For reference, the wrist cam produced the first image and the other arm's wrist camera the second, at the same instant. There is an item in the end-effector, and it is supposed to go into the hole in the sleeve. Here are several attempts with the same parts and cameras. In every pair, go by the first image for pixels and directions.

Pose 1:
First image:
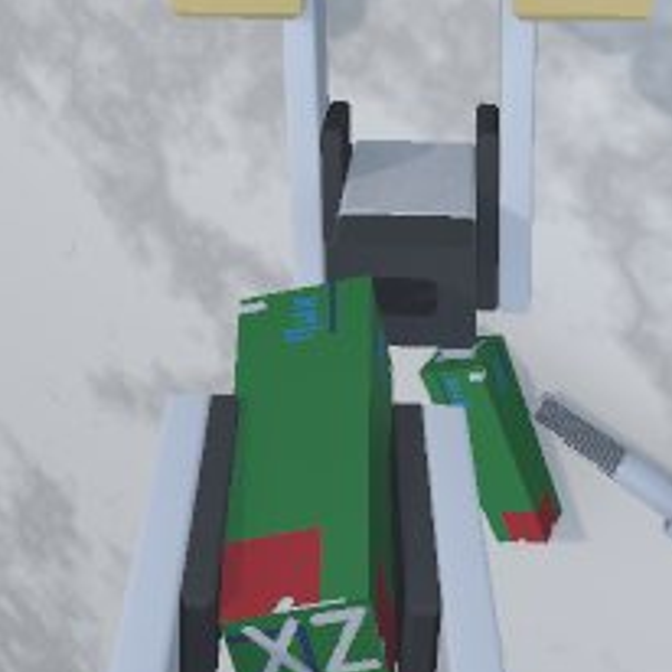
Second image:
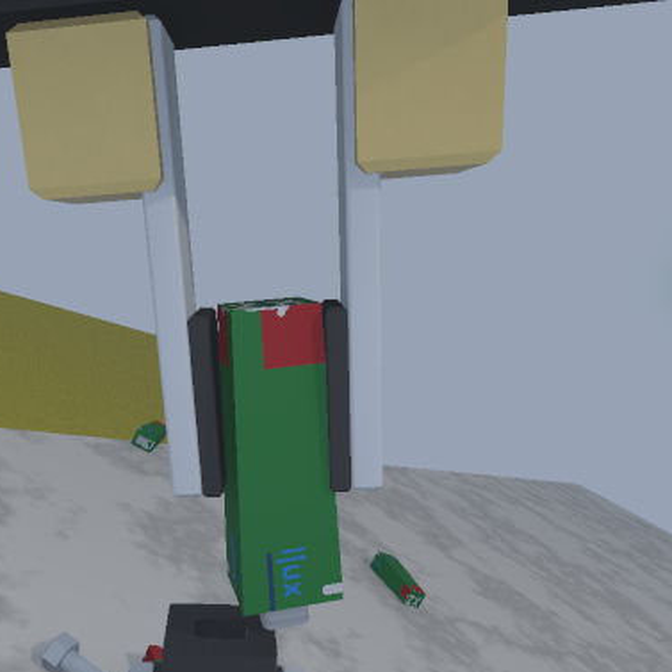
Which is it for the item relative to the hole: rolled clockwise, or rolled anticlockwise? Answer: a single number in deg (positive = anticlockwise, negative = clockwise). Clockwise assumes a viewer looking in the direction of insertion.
+11
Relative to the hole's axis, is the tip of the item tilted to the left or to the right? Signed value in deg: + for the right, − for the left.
-6
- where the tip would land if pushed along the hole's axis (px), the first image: [320, 297]

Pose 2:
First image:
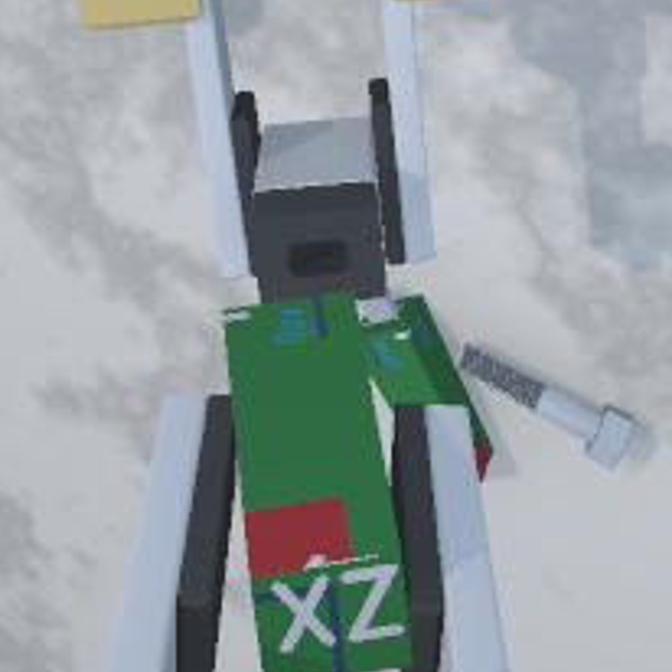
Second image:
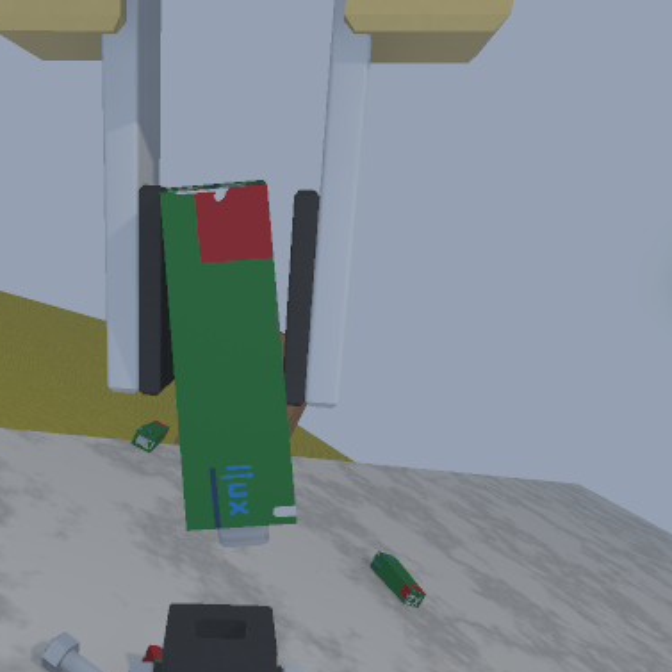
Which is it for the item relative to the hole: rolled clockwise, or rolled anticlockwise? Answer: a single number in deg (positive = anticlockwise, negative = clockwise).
0
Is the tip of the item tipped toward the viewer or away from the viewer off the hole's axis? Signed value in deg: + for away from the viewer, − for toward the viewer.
+8
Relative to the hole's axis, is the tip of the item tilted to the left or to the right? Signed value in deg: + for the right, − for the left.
-6
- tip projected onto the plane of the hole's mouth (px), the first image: [295, 254]

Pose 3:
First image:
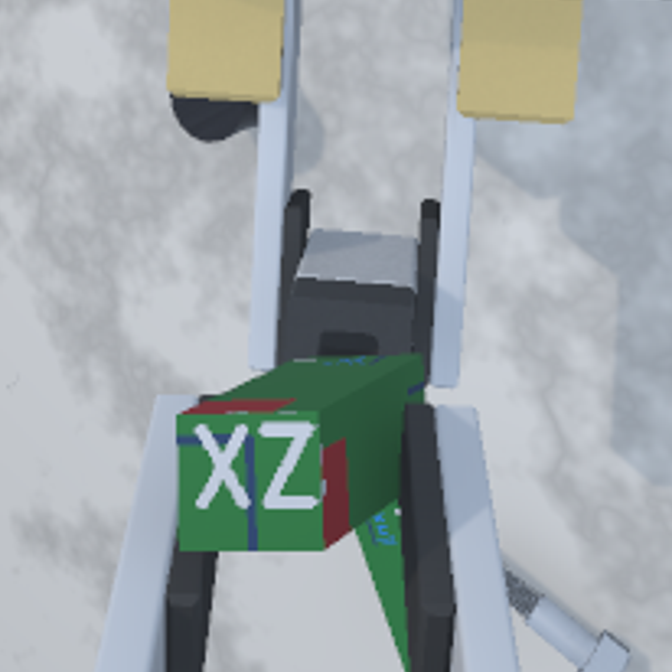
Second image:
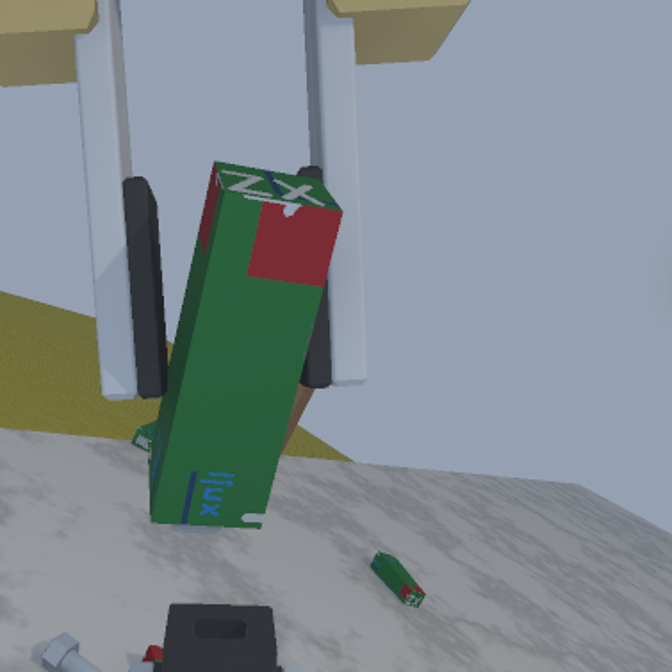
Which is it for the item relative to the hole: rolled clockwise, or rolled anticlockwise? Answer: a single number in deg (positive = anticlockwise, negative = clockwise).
+9
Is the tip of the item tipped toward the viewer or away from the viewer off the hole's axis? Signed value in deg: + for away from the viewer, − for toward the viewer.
+18
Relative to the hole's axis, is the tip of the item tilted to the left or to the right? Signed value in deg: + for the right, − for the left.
+11
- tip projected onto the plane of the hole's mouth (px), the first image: [380, 344]
